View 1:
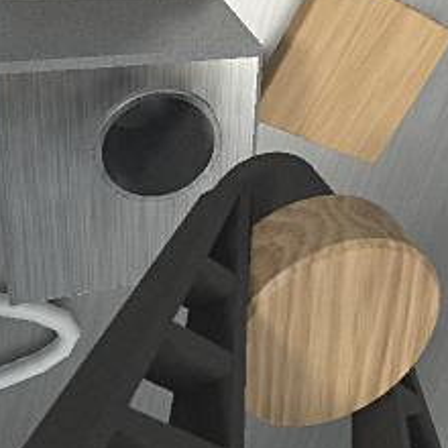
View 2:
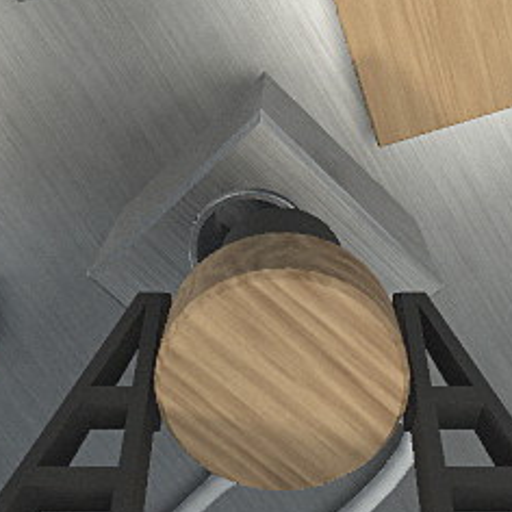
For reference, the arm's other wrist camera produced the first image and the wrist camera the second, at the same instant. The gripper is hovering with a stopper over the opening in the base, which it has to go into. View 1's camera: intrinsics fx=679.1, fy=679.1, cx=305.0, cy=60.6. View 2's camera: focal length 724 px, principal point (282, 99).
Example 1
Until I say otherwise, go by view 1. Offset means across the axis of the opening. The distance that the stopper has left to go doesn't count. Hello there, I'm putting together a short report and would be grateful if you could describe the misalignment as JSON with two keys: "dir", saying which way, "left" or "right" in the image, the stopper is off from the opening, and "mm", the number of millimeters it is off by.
{"dir": "right", "mm": 14.5}
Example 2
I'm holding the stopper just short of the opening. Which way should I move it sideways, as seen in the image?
Left.
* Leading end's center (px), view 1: (265, 205)
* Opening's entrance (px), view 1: (160, 148)
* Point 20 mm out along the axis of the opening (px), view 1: (178, 197)
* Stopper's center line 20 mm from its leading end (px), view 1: (303, 273)
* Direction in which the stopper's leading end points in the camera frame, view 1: [-0.37, -0.39, 0.84]
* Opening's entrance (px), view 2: (251, 250)
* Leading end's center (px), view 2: (281, 266)
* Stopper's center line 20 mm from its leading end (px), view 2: (281, 327)
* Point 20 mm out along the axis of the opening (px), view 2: (247, 294)
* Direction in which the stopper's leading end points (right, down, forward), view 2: [-0.01, -0.25, 0.97]
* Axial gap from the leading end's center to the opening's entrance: 0.0324 m
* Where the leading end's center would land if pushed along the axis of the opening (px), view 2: (281, 198)
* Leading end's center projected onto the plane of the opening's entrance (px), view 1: (221, 125)
